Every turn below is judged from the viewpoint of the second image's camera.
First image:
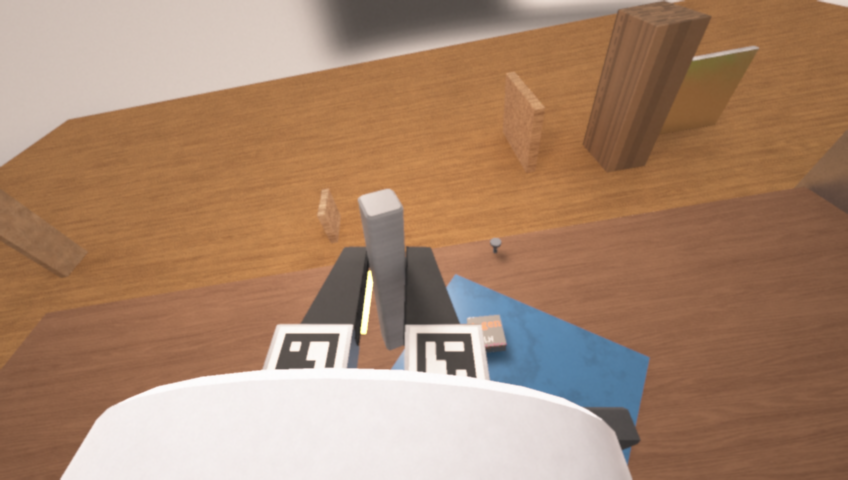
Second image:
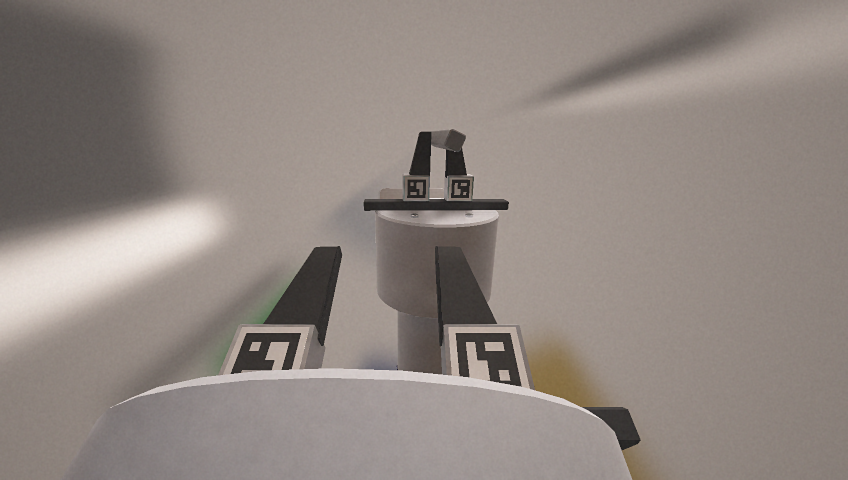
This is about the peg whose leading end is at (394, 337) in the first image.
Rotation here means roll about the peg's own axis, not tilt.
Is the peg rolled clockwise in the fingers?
yes
